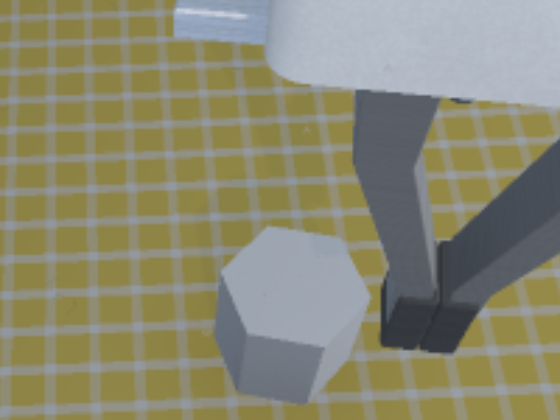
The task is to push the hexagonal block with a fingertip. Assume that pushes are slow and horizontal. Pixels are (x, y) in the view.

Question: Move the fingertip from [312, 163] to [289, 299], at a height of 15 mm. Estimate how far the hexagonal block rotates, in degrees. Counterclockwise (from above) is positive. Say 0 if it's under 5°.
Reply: 0
